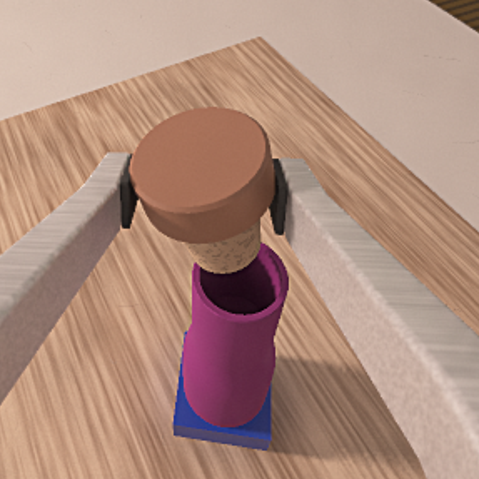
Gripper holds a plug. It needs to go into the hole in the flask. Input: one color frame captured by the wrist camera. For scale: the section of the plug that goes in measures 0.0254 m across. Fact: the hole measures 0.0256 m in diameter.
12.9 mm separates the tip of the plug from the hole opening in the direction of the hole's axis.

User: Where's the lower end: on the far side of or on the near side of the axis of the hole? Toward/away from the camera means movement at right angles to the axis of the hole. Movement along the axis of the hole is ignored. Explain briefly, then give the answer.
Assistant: Lower end at [224, 241], hole at [240, 275]
Gap along the axis ≈ 12.9 mm
Pushed straight in, it lands at [222, 263]
Its miss has a component of 9.3 px to the far side
Scale that way ≈ 2.8 px/mm
Offset = 9.3 / 2.8 = 3.3 mm
=> far side

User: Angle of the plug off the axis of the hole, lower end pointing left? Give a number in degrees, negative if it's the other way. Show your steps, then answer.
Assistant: Lower end at [224, 241]
30 mm back along its center line: [204, 176]
If it were straight, that would be at [230, 176]
The difference has a component of 26.4 px left
At about 3.9 px/mm, that's 26.4 / 3.9 = 6.8 mm
Its top leans asin(6.8 / 30) = 13° that way, so its lower end points right
=> -13

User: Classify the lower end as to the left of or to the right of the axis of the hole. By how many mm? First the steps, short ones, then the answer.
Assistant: Lower end at [224, 241], hole at [240, 275]
Gap along the axis ≈ 12.9 mm
Pushed straight in, it lands at [222, 263]
Its miss has a component of 18.7 px left
Scale that way ≈ 3.21 px/mm
Offset = 18.7 / 3.21 = 5.8 mm
=> 5.8 mm left
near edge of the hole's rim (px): [236, 314]
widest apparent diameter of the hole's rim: 83 px
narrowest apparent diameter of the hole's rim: 72 px
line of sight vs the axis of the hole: 30°
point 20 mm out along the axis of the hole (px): [245, 240]
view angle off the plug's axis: 35°
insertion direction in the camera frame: [0.04, 0.69, 0.72]
